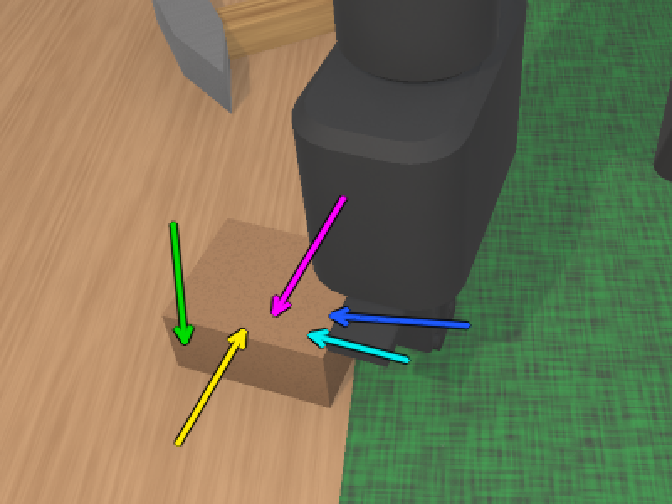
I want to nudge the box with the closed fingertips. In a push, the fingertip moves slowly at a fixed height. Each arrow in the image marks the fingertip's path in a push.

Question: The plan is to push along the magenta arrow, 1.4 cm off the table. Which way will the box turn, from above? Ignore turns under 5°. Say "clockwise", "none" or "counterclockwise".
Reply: none
